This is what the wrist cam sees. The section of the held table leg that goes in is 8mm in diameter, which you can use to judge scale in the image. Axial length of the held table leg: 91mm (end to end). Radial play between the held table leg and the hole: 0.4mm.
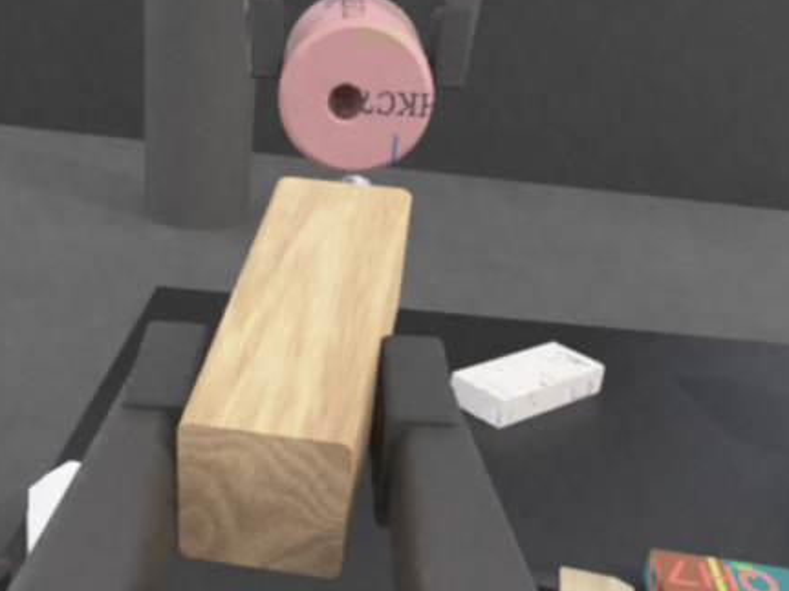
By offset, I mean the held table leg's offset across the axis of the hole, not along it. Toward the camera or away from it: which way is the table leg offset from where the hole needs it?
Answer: Toward
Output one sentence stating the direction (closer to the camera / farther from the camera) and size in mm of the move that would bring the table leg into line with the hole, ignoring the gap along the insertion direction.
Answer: Move it 2.5 mm farther from the camera.
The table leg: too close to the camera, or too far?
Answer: Too close
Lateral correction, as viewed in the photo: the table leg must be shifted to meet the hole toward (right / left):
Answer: Left
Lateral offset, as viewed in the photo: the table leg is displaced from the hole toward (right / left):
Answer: Right
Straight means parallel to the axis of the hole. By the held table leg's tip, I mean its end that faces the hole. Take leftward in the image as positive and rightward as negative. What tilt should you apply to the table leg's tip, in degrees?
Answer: 7°
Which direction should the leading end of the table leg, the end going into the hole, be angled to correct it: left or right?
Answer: left
